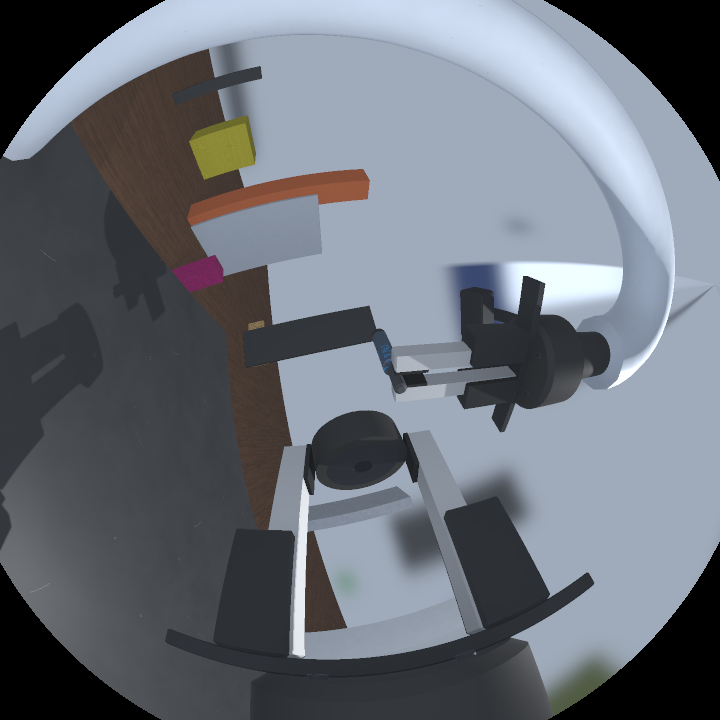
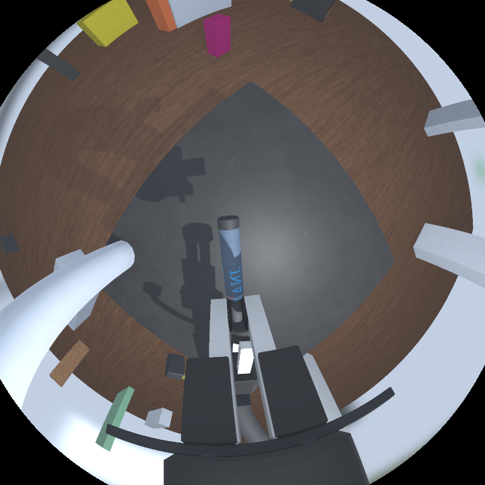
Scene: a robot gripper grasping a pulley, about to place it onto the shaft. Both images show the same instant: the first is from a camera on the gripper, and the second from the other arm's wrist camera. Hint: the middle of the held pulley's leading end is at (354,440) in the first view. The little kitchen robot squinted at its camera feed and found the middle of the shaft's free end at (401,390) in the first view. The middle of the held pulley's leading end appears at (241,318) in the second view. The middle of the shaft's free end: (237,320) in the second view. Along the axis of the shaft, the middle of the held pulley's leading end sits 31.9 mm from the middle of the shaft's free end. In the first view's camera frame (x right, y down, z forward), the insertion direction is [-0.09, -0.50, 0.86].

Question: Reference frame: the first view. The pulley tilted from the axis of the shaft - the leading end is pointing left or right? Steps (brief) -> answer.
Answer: Leading end at (354,440)
10 mm back along its center line: (359,455)
If it were straight, that would be at (356,454)
The difference has a component of 2.5 px right
At about 1.95 px/mm, that's 2.5 / 1.95 = 1.3 mm
Its back end leans asin(1.3 / 10) = 7° that way, so its leading end points left
So: Left
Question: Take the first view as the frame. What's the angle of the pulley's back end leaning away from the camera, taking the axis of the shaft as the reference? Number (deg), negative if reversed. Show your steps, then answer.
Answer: If it were straight, the pulley would be seen about 48° from end-on
It's seen about 53° from end-on
Its back end leans 53 - 48 = 5° away from the camera, so its leading end points toward the camera
So: 5
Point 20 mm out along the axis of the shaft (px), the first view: (409,410)
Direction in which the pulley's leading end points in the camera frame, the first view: [-0.24, -0.54, 0.81]
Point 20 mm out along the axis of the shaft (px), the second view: (238,334)
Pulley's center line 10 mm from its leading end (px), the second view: (243,325)
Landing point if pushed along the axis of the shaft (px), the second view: (240,296)
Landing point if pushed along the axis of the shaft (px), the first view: (350,403)
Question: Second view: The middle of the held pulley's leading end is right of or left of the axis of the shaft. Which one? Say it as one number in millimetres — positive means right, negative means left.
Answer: 4.3
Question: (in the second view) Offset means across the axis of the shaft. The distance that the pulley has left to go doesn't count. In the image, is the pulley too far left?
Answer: No
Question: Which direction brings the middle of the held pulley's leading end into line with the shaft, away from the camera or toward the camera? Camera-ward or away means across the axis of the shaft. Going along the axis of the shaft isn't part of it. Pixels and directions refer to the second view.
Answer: Toward
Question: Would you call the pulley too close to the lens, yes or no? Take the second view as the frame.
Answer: No
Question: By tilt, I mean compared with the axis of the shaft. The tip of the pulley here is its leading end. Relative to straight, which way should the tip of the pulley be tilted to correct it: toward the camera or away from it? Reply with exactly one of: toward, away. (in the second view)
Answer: toward
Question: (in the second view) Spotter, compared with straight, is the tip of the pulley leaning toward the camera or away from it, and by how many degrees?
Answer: Away from the camera, 8°
